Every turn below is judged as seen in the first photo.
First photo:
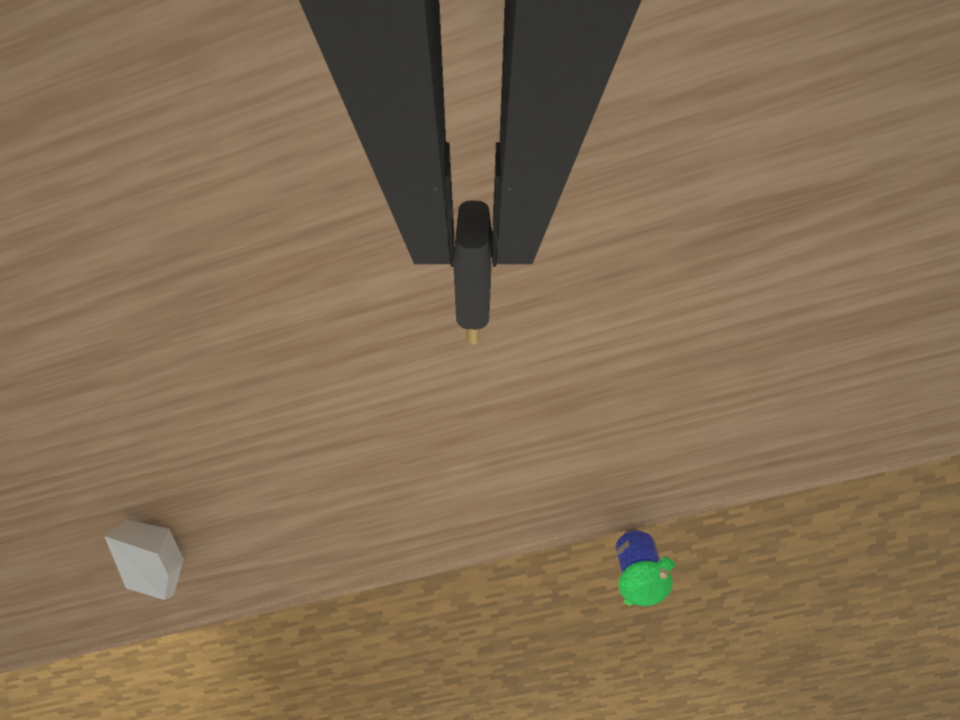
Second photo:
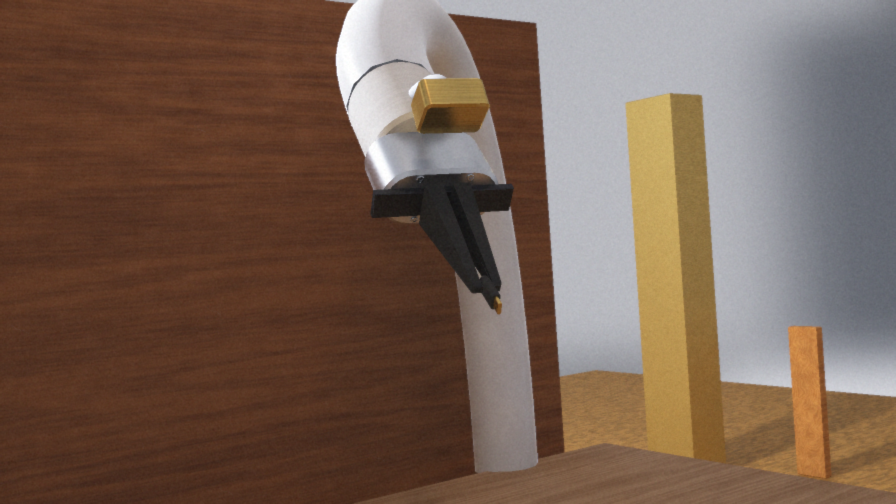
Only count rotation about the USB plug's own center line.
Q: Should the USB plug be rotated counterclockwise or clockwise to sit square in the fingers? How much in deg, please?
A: 3° counterclockwise
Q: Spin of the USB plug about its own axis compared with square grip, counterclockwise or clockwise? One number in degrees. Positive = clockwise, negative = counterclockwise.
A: 3
